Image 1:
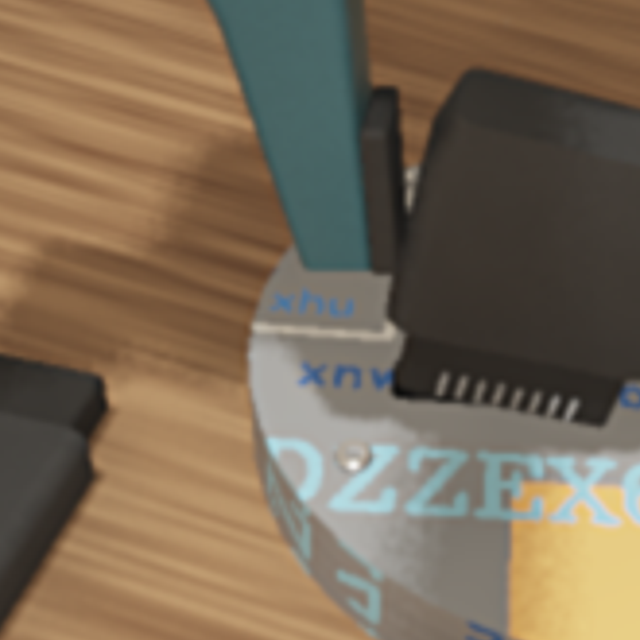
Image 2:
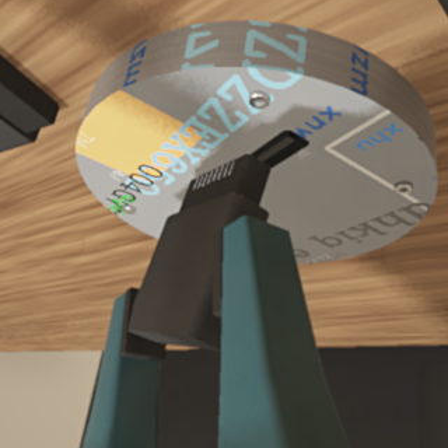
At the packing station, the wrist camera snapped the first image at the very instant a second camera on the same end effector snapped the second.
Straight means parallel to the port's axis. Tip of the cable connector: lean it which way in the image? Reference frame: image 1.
Right
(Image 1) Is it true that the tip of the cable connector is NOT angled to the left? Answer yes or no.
no
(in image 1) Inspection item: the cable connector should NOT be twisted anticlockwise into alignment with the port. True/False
False
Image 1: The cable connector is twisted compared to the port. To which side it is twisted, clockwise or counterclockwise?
Clockwise
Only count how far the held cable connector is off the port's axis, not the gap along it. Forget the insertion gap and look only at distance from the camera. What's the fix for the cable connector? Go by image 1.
Move it away from the camera.
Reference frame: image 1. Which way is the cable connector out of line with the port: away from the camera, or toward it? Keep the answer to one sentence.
It is out of line toward the camera.
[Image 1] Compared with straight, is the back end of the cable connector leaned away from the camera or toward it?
Toward the camera
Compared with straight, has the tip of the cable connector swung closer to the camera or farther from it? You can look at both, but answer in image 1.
farther
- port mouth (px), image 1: (494, 385)
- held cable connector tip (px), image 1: (504, 386)
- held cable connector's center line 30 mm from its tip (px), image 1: (577, 194)
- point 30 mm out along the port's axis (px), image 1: (519, 184)
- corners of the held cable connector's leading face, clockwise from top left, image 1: (402, 342), (607, 385), (606, 431), (394, 388)
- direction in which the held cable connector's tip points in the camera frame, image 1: [-0.28, 0.66, 0.70]
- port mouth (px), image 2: (264, 159)
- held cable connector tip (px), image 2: (227, 175)
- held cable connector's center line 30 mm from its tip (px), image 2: (184, 299)
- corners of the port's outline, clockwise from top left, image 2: (223, 173), (287, 128), (312, 142), (246, 184)
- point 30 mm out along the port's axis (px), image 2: (250, 275)
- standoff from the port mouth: 8.5 mm
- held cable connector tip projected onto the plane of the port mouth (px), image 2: (232, 144)
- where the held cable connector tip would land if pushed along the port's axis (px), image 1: (497, 438)
